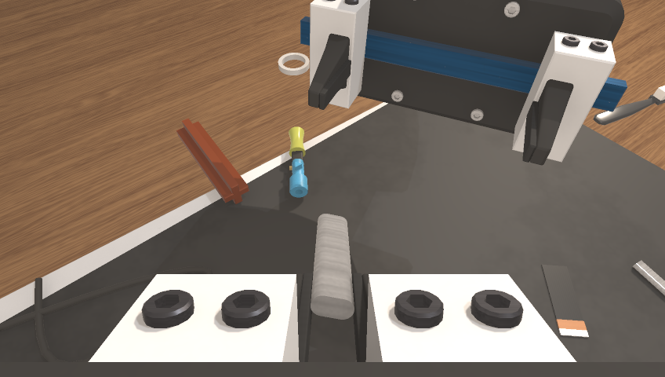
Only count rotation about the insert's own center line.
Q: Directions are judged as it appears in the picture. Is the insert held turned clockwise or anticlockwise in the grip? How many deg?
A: 12° clockwise

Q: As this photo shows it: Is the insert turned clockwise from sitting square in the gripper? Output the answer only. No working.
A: Yes

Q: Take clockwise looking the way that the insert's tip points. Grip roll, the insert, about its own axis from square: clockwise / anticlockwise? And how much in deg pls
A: 12° clockwise

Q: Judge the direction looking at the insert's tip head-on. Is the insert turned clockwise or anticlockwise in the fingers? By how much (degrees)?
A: 12° anticlockwise
